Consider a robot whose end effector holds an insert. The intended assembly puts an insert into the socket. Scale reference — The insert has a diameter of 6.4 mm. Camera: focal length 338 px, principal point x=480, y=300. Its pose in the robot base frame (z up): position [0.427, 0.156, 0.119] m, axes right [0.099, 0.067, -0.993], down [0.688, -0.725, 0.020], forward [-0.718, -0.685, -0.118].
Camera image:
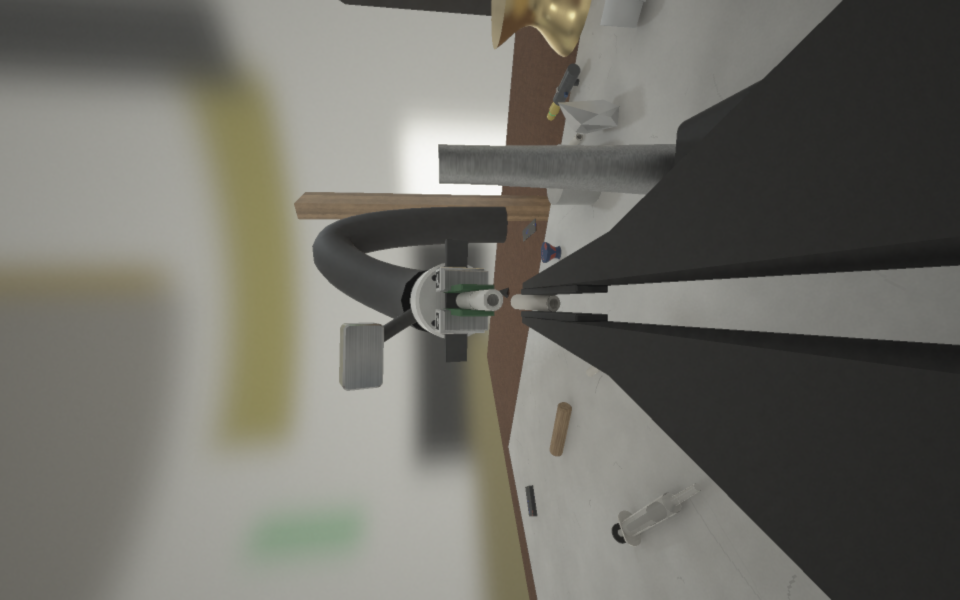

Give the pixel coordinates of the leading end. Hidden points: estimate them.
x=516, y=301
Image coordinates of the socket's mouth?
x=493, y=300
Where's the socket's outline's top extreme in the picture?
x=493, y=293
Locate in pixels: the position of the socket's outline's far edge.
x=499, y=300
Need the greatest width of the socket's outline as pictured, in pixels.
13 px
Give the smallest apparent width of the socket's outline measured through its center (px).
12 px
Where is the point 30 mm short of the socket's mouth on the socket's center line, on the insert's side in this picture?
x=516, y=299
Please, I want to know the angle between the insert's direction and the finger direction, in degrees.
8°
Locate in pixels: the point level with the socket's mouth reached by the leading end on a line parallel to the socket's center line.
x=492, y=301
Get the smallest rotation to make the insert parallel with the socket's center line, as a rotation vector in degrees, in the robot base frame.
[6, -6, 2]
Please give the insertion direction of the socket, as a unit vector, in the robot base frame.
[-0.71, -0.68, 0.19]
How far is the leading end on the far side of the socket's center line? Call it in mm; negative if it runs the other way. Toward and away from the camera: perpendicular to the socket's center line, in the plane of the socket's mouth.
-0.8
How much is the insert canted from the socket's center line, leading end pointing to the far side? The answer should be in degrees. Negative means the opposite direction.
-8
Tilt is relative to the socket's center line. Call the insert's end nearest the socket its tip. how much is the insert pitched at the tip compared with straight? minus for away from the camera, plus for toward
+8°
